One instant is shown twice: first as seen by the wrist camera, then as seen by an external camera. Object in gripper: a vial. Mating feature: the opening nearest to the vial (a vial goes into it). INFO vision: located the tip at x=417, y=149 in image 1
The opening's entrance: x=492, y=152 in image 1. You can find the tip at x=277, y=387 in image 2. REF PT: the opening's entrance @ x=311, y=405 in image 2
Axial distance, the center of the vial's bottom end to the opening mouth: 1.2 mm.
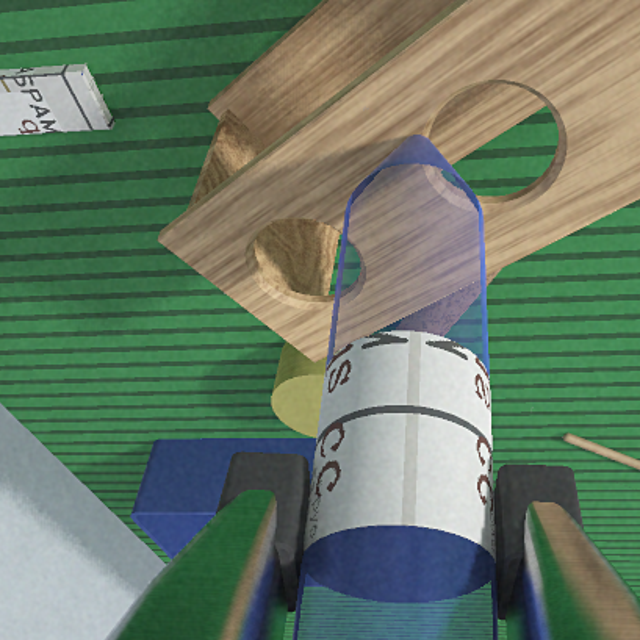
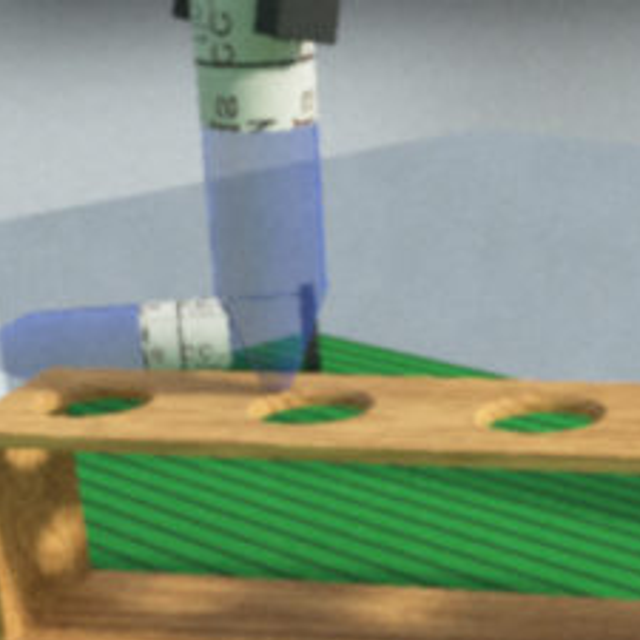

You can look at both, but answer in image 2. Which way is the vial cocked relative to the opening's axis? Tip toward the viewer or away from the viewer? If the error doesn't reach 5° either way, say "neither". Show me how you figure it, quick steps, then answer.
If it were straight, the vial would be seen about 74° from end-on
It's seen about 73° from end-on
Its back end leans 74 - 73 = 1° toward the viewer, so its tip points away from the viewer
Answer: neither
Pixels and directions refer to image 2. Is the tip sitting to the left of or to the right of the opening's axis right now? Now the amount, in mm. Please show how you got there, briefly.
Tip at x=277, y=387, opening at x=311, y=405
Gap along the axis ≈ 1.2 mm
Pushed straight in, it lands at x=278, y=392
Its miss has a component of 31.8 px to the left
Scale that way ≈ 4.24 px/mm
Offset = 31.8 / 4.24 = 7.5 mm
Answer: 7.5 mm left
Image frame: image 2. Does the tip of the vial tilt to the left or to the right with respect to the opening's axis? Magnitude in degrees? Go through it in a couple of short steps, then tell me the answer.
Tip at x=277, y=387
50 mm back along its center line: x=262, y=175
If it were straight, that would be at x=258, y=174
The difference has a component of 4.4 px to the right
At about 4.41 px/mm, that's 4.4 / 4.41 = 1.0 mm
Its back end leans asin(1.0 / 50) = 1° that way, so its tip points to the left
Answer: 1° left
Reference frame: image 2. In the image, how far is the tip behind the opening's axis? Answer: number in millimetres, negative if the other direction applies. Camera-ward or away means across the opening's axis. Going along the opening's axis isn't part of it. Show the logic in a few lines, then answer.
Image 2: tip at x=277, y=387, opening at x=311, y=405
Image 1: tip at x=417, y=149, opening at x=492, y=152
Let g be the gap along the axis, d the offset away from image 2's camera, and s the offset to the right in image 2
s ≈ -7.5 mm
In image 2 it looks 4.9 mm out along the axis: 0.96 g + 0.28 d = 4.9
In image 1 it looks -15.5 mm across the axis (right is positive): -0.8 d + 0.59 s = -15.5
Solving: g = 1.1 mm, d = 13.8 mm
Answer: +13.8
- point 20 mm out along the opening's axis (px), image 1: x=492, y=216
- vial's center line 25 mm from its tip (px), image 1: x=413, y=231
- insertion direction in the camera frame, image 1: [0.06, -0.85, 0.52]
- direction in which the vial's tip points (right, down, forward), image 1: [0.02, -0.85, 0.52]
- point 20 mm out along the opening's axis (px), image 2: x=304, y=321
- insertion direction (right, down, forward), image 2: [0.04, 0.90, 0.42]
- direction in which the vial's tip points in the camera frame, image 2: [0.02, 0.89, 0.45]
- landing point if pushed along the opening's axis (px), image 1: x=417, y=145
